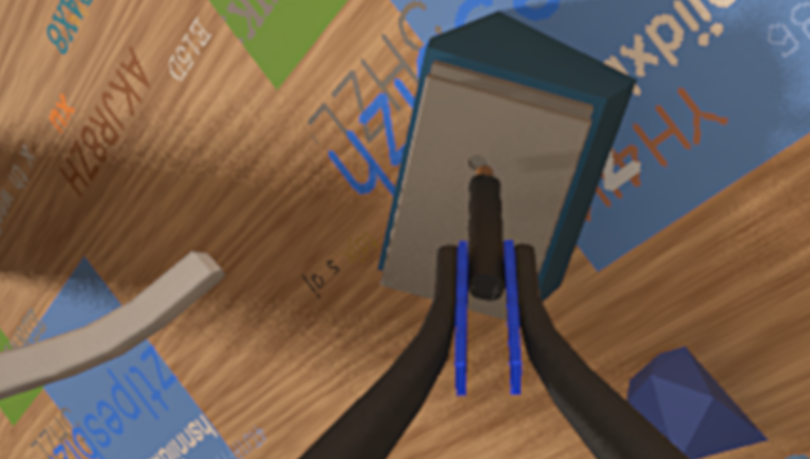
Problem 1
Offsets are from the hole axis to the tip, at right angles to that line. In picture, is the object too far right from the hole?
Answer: Yes
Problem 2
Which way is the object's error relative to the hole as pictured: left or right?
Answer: Right
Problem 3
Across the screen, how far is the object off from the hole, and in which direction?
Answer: 2 mm to the right
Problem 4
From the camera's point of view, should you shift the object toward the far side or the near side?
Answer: The near side
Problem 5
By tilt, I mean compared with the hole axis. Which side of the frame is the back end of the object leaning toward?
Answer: Right
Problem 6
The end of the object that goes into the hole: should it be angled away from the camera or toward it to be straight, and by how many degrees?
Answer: Toward the camera, 6.6°
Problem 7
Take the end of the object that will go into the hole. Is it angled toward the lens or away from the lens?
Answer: Away from the lens
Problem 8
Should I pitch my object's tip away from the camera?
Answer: No.
